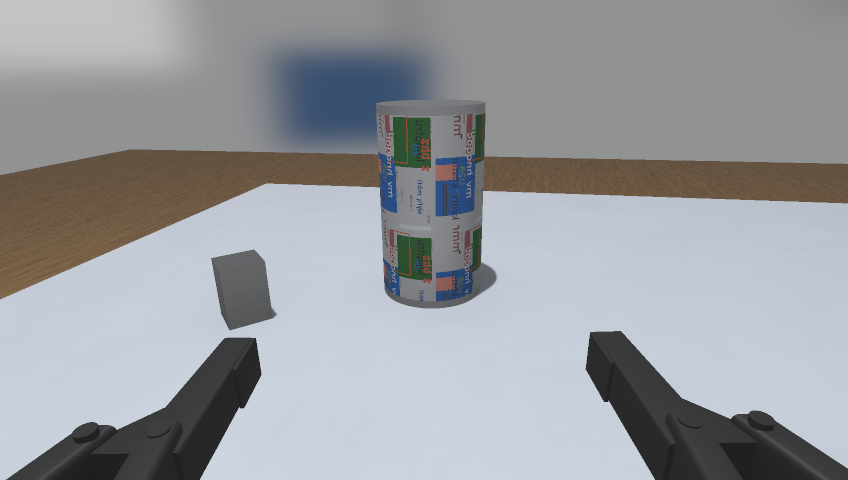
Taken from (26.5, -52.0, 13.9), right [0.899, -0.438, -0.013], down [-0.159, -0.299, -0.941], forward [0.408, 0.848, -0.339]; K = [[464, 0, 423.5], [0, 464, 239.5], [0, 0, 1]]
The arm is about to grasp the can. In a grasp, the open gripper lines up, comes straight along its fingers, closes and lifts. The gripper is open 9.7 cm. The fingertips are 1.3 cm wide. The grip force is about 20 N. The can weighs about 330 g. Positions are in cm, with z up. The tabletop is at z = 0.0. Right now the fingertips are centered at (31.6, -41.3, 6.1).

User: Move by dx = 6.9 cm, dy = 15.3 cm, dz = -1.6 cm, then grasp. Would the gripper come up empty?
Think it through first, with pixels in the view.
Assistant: Open fingertips: (341, 228) and (491, 225)
Their height above the table: 4.5 cm
Way in: clear.
The fingers overlap it by 2.6 cm from their tips.
Width at the pads: 6.3 cm
Once gripped, the pads press on it about 15° from head-on.
Weight: about 330 g
Center of mass: (431, 200)
The pads can hold that.
Answer: No

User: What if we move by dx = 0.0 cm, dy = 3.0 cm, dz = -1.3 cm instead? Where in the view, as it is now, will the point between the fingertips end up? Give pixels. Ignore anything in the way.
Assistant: (387, 342)

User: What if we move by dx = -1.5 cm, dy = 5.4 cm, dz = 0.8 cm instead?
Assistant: (324, 272)

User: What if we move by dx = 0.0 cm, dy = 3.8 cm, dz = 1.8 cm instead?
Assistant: (375, 254)

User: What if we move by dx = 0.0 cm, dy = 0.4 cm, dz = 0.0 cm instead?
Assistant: (417, 346)

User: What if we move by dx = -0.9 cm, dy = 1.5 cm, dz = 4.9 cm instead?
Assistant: (366, 183)

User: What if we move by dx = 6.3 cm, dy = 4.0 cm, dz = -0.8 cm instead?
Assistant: (515, 284)
